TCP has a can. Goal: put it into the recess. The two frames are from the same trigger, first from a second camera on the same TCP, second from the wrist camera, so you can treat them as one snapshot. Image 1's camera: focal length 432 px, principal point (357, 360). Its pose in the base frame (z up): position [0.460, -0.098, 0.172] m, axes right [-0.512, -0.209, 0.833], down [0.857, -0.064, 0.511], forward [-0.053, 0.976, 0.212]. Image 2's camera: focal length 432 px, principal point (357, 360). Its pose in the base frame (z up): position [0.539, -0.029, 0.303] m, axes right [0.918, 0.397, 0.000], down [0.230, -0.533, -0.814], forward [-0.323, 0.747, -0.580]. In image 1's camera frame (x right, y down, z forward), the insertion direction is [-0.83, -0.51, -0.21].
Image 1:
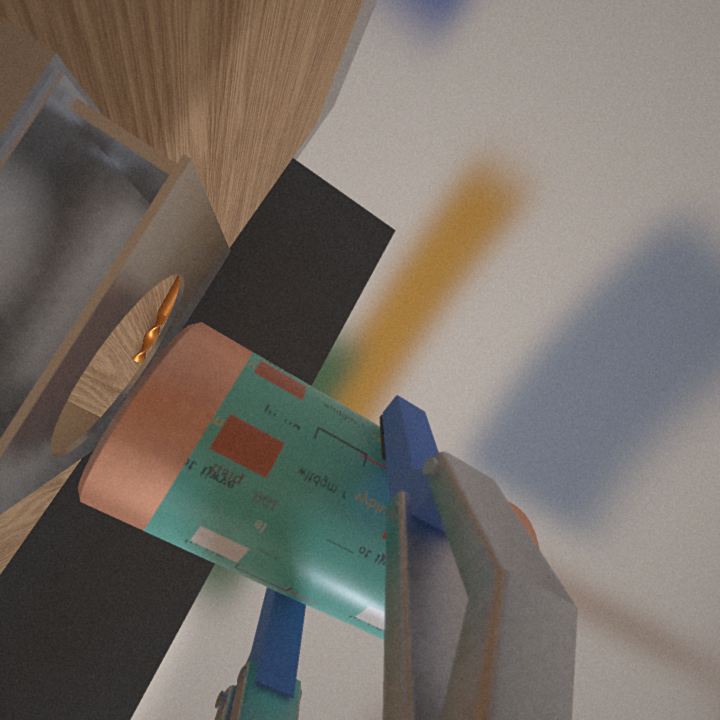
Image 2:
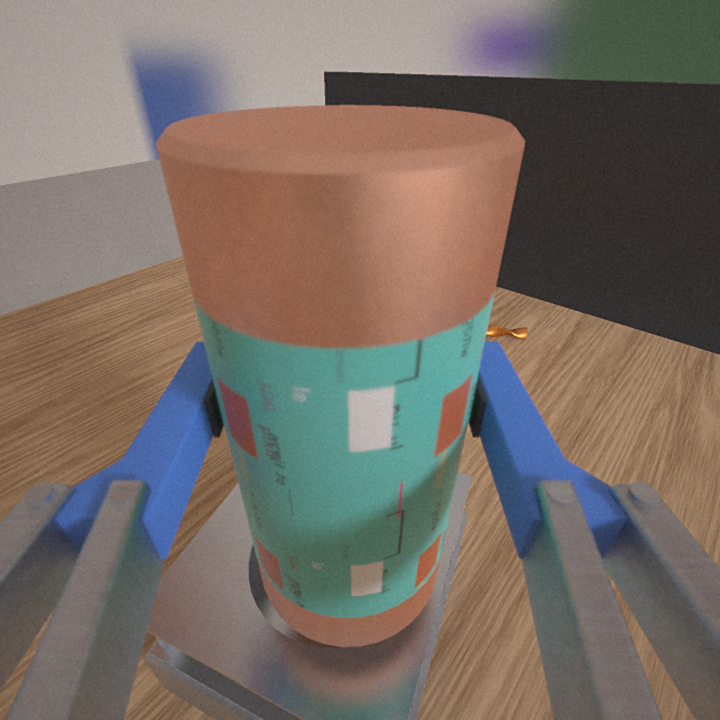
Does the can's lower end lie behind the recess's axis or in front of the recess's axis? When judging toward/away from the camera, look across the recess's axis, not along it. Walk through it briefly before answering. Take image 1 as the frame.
Image 1: leading end at (142, 404), recess at (126, 362)
Image 2: leading end at (349, 551), recess at (334, 552)
Let g be the gap along the axis, d the offset away from image 1's camera, and s the offset downward in image 1
s ≈ 9.0 mm
In image 1 it looks 11.1 mm out along the axis: 0.98 g + 0.2 d - 0.01 s = 11.1
In image 2 it looks 5.8 mm across the axis (right is positive): 0.67 d + 0.74 s = 5.8
Solving: g = 11.7 mm, d = -1.3 mm
Answer: in front
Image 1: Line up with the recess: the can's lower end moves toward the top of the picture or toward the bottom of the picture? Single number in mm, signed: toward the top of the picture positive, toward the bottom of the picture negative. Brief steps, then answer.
Leading end at (142, 404), recess at (126, 362)
Gap along the axis ≈ 11.7 mm
Pushed straight in, it lands at (108, 386)
Its miss has a component of 29.2 px toward the bottom of the picture
Scale that way ≈ 3.24 px/mm
Offset = 29.2 / 3.24 = 9.0 mm
Answer: +9.0
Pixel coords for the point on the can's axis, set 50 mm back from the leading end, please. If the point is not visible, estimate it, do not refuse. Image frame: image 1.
(276, 474)
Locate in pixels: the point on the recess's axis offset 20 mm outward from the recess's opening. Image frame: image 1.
(182, 392)
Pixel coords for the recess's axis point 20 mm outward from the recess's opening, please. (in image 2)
(332, 523)
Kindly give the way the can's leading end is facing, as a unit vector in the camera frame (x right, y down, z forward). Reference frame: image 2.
[0.00, 0.81, 0.58]
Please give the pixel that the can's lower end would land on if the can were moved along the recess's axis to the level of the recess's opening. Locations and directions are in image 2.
(349, 568)
